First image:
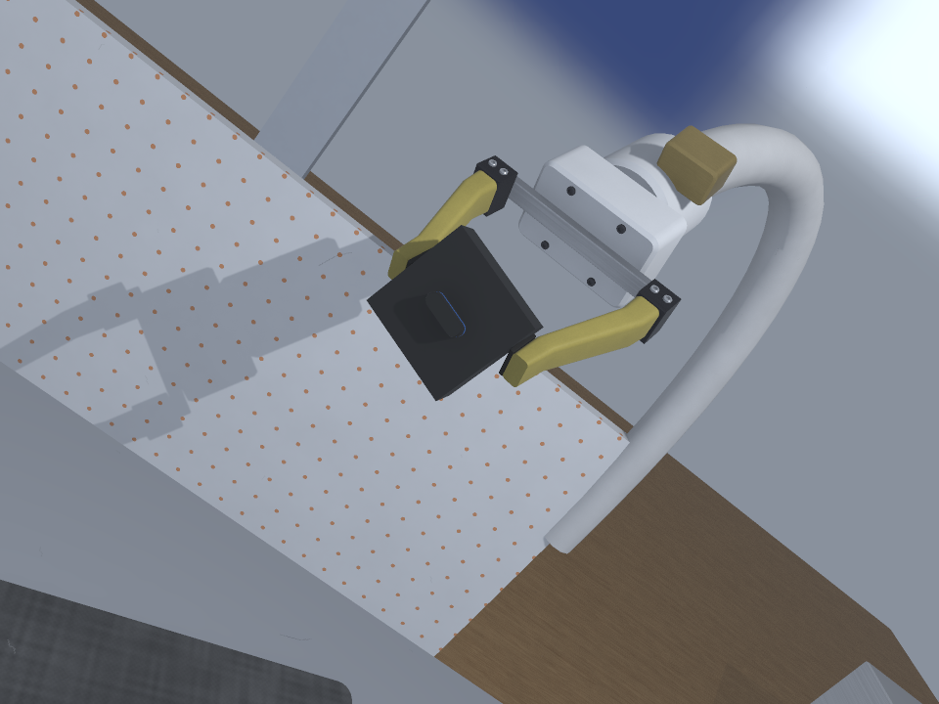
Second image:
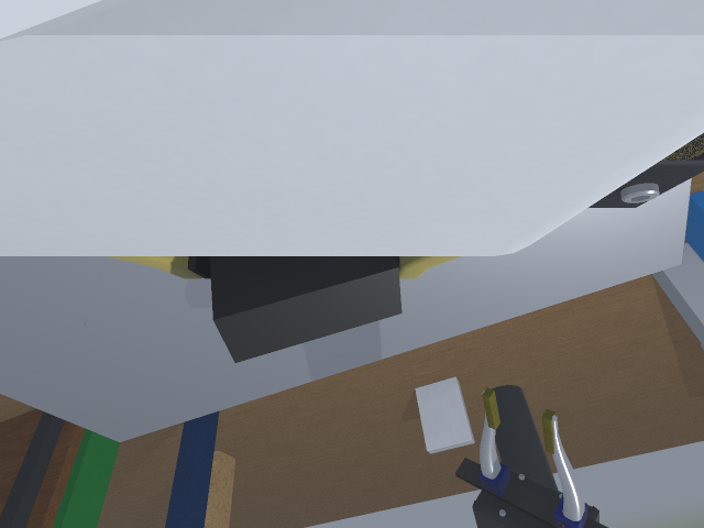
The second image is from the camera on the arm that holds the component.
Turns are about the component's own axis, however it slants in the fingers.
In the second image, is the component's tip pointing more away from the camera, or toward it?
away

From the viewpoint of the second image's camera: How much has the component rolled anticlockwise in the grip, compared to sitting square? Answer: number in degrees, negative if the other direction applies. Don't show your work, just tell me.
15.6

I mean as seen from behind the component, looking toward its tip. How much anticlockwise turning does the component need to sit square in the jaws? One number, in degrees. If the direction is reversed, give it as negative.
-15.6

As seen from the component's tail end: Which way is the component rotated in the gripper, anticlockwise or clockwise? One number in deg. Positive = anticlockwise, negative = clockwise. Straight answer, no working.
15.6

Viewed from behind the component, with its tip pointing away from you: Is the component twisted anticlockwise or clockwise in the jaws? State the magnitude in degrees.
15.6° anticlockwise
